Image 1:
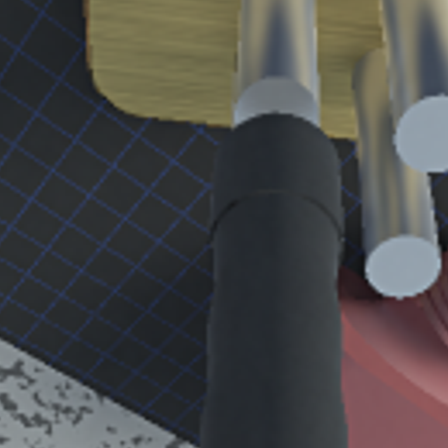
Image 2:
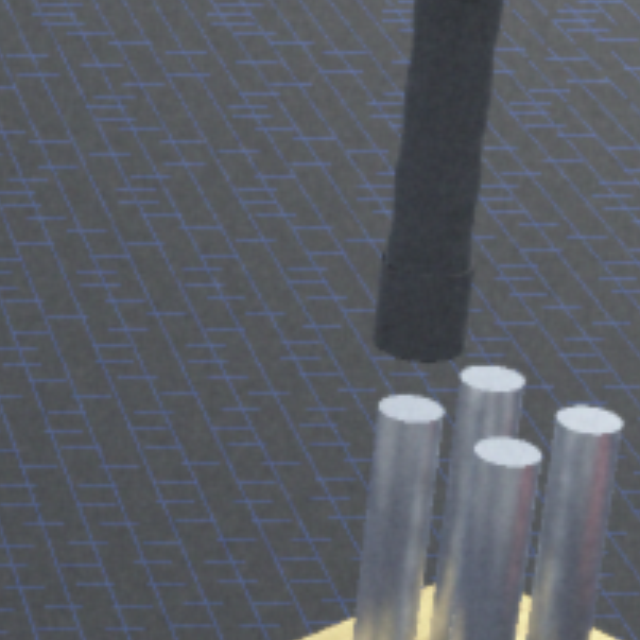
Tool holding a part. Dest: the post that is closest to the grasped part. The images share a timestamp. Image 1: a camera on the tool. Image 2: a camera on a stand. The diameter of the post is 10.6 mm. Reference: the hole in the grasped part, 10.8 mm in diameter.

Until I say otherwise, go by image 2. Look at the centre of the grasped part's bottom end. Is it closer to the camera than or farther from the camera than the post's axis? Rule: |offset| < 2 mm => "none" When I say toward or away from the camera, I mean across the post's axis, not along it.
none

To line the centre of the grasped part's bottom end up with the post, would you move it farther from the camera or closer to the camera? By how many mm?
0.0 mm

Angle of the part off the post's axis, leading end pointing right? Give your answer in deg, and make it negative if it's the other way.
0

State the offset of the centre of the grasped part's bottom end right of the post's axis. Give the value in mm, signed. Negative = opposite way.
0.0

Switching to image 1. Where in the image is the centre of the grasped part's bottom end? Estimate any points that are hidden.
[276, 170]

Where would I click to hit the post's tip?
[277, 118]

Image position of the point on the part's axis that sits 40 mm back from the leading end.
[274, 413]

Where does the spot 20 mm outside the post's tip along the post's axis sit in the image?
[276, 213]

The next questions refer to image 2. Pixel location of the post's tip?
[411, 408]

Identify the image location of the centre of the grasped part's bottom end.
[418, 344]

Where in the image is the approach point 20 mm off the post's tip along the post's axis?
[424, 296]

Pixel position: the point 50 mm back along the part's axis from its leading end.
[452, 52]

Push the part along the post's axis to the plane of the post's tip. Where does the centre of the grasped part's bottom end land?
[411, 408]

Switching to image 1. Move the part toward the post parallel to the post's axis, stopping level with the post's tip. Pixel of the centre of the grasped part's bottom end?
[277, 118]
